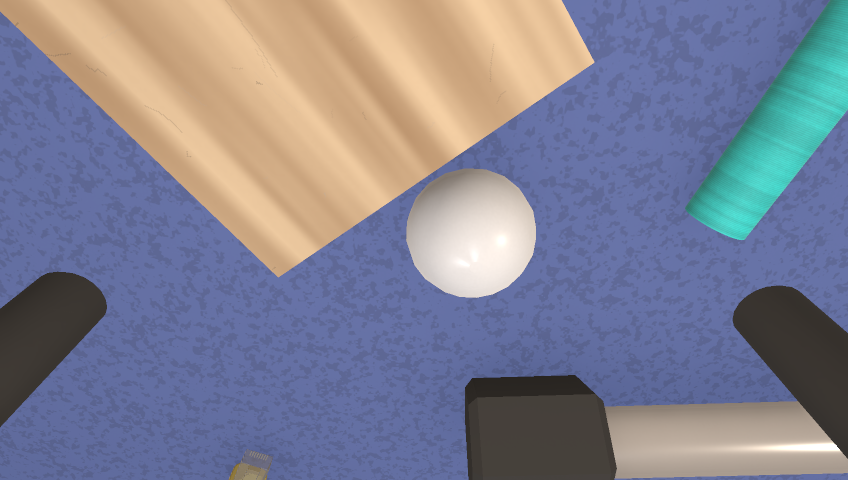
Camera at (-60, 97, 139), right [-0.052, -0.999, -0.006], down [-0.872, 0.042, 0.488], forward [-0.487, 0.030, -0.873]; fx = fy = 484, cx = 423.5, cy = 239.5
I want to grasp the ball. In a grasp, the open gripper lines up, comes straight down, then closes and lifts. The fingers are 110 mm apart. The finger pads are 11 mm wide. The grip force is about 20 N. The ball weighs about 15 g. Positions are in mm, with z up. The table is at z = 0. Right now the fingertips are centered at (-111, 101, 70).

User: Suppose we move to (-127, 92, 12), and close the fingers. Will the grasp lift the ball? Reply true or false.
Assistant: true
